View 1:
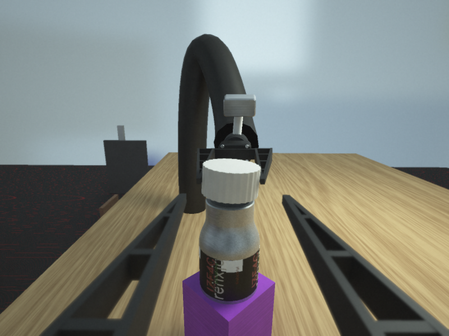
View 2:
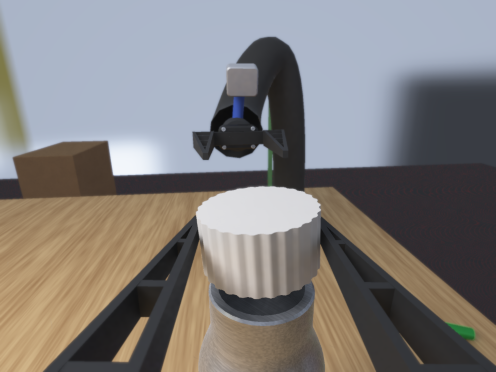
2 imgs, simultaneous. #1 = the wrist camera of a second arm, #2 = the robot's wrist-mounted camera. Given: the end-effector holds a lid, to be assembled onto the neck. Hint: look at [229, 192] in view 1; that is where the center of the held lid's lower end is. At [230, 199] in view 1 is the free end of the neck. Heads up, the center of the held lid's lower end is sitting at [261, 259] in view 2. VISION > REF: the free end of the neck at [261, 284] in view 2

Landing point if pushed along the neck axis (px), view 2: [260, 276]

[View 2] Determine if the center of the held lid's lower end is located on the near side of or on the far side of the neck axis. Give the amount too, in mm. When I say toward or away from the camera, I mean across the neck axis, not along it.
Far side, 5.9 mm

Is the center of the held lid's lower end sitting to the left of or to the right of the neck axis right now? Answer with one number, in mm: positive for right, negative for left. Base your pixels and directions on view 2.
-0.2
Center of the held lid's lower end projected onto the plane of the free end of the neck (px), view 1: [229, 201]
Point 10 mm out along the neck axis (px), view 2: [261, 265]
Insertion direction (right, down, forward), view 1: [-0.01, 0.96, 0.26]

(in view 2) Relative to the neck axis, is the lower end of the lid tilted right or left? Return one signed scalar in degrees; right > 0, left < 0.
3

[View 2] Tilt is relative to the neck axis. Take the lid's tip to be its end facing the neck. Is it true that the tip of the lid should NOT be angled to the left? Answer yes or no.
no
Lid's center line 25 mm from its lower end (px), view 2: [258, 211]
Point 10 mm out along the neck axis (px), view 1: [230, 190]
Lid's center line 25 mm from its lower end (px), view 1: [231, 168]
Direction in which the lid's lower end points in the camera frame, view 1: [-0.07, 0.96, 0.26]
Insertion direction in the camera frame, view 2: [0.01, 0.95, 0.31]

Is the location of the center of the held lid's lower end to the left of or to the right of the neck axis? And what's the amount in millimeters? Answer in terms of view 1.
Left, 0.4 mm
